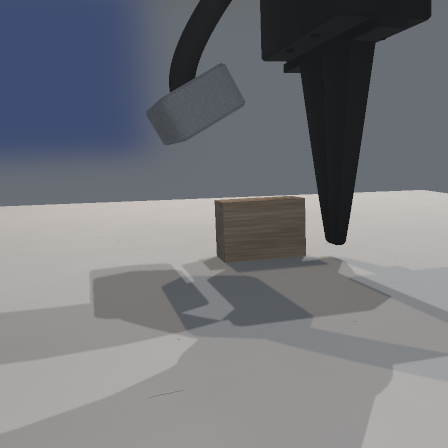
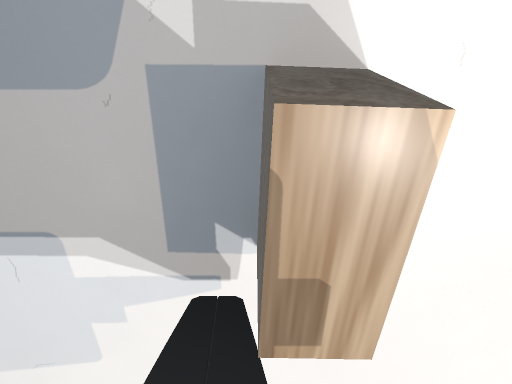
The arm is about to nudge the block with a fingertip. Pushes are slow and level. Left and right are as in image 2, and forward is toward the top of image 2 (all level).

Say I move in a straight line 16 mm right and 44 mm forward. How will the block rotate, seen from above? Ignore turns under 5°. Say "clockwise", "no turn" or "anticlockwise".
no turn

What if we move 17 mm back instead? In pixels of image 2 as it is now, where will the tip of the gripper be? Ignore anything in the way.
(221, 339)

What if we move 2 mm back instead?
(218, 305)

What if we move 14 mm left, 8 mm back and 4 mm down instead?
(175, 310)
